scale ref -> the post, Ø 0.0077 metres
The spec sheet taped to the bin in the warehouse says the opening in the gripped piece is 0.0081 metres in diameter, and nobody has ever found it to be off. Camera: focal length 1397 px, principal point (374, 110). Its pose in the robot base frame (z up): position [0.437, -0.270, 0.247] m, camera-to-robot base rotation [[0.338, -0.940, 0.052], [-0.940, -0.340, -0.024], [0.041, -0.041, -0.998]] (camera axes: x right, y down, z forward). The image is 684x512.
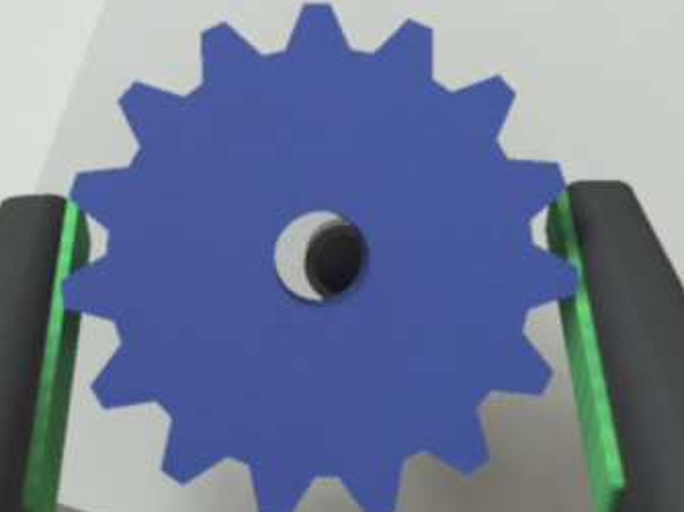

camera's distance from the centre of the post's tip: 13.4 cm

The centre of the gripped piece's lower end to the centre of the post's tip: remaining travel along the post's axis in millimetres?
Hard to tell when looking along the axis: probably 0 to 8 mm. A side view would settle it.

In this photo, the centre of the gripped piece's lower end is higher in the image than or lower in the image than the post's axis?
higher

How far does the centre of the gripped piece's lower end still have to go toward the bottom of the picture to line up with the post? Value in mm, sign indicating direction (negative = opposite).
1

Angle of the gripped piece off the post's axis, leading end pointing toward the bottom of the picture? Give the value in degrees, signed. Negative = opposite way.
2

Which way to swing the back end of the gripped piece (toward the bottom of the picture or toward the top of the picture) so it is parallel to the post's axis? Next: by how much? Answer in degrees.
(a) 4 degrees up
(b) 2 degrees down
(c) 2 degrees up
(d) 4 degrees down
b

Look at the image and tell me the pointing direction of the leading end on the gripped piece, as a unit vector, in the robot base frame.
[-0.04, 0.01, -1.00]

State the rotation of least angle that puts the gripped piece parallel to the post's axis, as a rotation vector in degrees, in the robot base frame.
[-1, -2, 0]
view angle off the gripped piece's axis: 2 degrees
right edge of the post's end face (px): (373, 265)
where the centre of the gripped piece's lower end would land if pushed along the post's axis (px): (318, 252)
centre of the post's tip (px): (344, 265)
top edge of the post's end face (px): (344, 235)

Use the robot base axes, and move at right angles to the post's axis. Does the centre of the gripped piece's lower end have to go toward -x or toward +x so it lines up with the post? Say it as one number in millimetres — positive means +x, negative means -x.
0

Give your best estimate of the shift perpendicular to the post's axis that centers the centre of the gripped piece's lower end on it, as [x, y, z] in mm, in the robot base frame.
[-0.3, -2.7, 0.0]
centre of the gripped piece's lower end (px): (318, 255)
